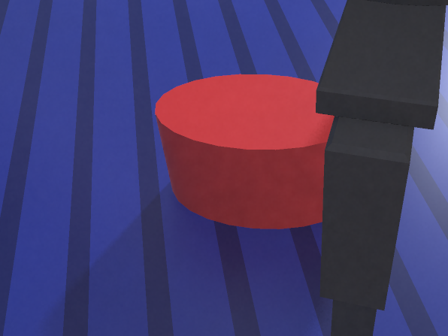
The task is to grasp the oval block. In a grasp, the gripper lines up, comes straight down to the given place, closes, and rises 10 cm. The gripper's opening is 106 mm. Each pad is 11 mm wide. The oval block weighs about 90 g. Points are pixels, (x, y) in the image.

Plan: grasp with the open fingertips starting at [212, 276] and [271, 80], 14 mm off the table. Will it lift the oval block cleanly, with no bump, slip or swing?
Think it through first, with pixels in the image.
Way in: clear.
The fingers overlap it by 27 mm from their tips.
Width at the pads: 41 mm
Once gripped, the pads press on it head-on.
Weight: about 90 g
Center of mass: [259, 150], 5 mm horizontally from the middle of where it's gripped
The pads can hold that.
Answer: Yes.
